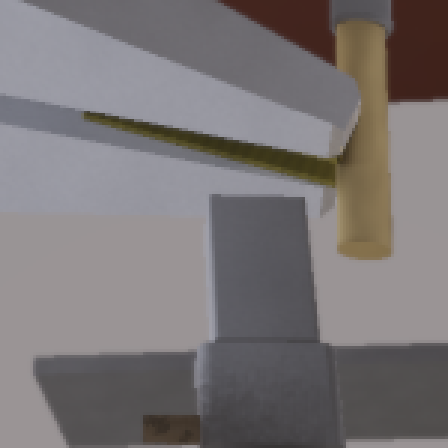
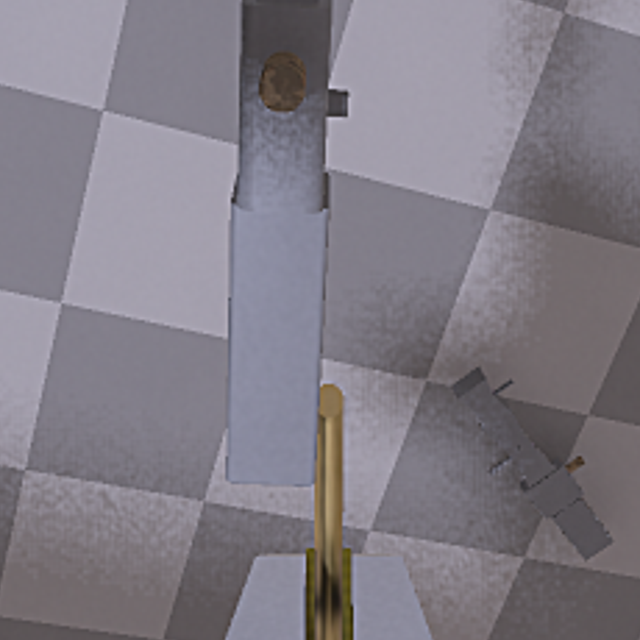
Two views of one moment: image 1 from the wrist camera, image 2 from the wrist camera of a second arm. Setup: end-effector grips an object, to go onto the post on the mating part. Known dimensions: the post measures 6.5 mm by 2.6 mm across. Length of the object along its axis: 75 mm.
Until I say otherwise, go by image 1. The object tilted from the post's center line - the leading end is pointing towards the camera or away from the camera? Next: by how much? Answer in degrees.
3 degrees towards
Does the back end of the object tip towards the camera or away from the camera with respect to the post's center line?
away
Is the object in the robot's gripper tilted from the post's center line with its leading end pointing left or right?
left
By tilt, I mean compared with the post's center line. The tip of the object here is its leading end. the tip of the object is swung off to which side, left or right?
left
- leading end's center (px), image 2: [272, 457]
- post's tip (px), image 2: [328, 400]
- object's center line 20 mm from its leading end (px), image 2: [281, 208]
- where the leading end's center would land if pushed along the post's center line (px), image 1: [254, 208]
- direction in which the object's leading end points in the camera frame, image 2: [-0.05, 0.88, 0.47]
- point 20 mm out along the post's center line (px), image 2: [328, 178]
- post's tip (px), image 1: [365, 250]
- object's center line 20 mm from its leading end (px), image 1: [264, 351]
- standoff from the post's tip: 1.7 mm
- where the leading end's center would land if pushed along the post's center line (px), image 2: [272, 475]
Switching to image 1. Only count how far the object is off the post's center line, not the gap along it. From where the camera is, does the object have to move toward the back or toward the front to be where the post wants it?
back
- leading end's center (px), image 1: [254, 218]
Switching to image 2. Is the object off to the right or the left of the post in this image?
The left
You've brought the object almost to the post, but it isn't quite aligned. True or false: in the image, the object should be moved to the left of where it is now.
False
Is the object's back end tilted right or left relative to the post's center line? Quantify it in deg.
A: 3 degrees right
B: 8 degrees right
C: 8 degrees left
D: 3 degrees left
A
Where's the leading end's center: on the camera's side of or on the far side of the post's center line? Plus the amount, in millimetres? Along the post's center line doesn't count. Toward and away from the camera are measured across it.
12.9 mm to the camera's side
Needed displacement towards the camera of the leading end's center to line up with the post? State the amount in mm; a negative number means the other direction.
-12.9
